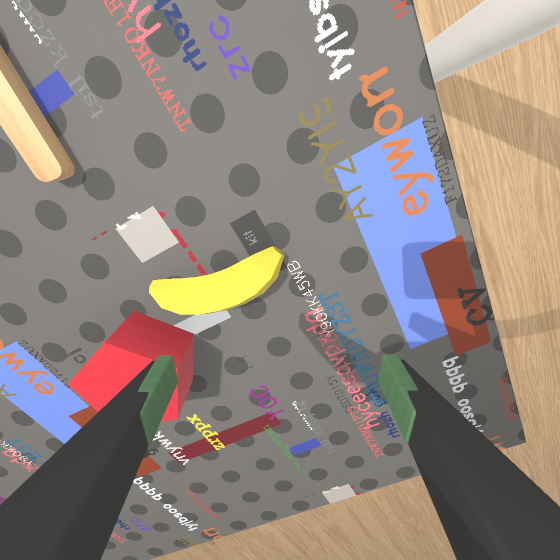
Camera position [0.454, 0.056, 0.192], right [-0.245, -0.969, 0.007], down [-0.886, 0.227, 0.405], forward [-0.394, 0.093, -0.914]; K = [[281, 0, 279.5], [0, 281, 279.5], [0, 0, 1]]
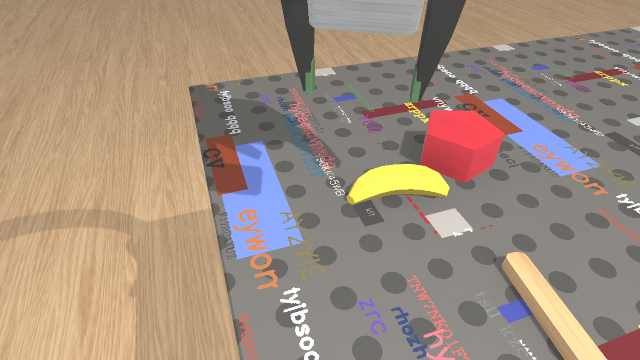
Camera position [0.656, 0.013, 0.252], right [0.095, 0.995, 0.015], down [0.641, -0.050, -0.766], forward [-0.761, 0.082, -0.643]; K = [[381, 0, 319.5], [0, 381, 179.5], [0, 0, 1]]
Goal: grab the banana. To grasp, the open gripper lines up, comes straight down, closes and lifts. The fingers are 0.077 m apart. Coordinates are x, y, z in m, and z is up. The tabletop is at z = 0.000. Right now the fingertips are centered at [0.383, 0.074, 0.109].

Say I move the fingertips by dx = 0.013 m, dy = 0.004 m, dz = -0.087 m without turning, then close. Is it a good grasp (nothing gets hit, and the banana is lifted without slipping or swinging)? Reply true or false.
false

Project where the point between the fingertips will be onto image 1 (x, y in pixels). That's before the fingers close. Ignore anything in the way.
[266, 261]
